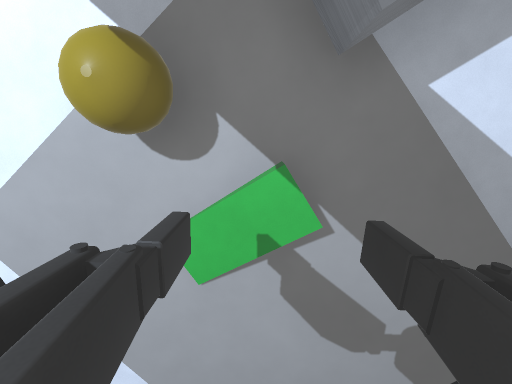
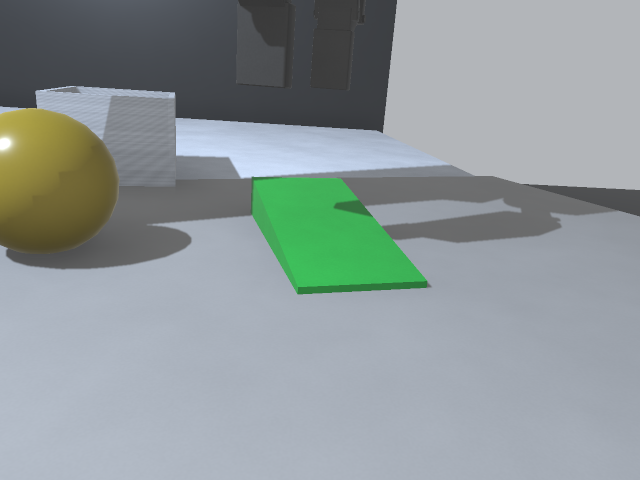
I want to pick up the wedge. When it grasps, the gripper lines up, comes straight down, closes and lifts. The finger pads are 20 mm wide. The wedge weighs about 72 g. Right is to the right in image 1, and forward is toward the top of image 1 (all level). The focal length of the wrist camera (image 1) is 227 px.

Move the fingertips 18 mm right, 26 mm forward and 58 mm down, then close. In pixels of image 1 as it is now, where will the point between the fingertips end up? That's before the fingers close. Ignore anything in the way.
(296, 169)

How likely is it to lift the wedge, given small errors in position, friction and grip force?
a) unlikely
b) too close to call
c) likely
a

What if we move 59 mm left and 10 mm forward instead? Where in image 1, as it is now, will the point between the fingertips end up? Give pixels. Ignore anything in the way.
(156, 218)

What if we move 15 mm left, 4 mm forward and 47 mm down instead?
(250, 202)

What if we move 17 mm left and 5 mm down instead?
(242, 233)

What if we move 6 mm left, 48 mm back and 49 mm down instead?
(262, 268)
